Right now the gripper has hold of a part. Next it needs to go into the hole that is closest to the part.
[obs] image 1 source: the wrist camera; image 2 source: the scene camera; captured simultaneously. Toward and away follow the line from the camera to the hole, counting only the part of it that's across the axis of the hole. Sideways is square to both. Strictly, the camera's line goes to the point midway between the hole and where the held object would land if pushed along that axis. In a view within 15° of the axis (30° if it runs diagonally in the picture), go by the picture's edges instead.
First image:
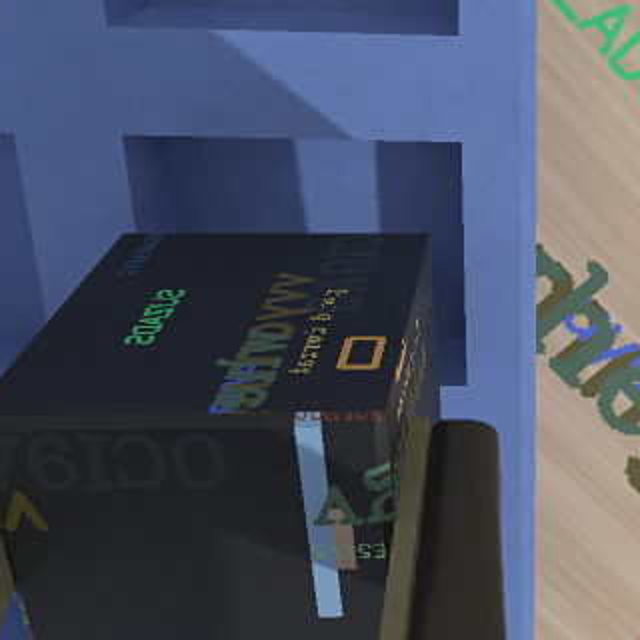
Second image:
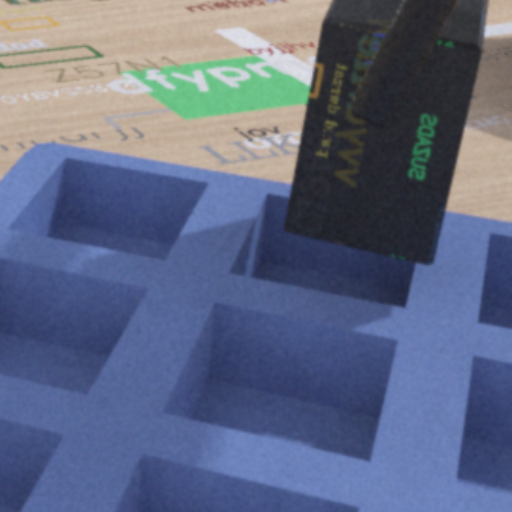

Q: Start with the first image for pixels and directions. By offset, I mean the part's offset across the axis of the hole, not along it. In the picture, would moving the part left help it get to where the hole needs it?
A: Yes
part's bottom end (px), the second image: (366, 213)
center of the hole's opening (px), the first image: (303, 267)

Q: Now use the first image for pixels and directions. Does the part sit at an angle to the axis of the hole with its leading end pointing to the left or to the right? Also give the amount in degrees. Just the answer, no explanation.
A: left, 2 degrees

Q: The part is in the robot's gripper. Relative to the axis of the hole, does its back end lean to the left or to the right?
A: right

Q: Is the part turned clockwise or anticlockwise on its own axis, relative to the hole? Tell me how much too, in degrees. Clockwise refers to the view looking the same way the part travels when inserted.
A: anticlockwise, 1 degree

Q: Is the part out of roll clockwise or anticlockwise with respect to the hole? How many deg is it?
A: anticlockwise, 1 degree
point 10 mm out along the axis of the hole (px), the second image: (338, 190)
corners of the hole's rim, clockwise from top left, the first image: (122, 134), (461, 142), (467, 385), (156, 383)
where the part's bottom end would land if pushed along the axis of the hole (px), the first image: (305, 310)
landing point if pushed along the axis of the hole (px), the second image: (360, 252)

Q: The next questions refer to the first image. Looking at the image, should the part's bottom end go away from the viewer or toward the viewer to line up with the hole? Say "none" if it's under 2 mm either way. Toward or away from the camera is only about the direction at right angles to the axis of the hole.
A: toward

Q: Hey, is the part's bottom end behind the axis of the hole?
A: yes
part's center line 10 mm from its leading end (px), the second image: (377, 157)
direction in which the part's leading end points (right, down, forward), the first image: [-0.05, -0.47, 0.88]
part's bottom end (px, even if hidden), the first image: (292, 335)
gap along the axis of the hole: 6.9 mm
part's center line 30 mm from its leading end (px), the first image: (218, 506)
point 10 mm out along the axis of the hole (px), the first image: (284, 301)
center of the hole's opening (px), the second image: (331, 246)

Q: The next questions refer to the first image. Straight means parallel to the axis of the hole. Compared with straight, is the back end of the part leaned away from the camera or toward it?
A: Away from the camera

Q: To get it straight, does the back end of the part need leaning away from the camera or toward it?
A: Toward the camera
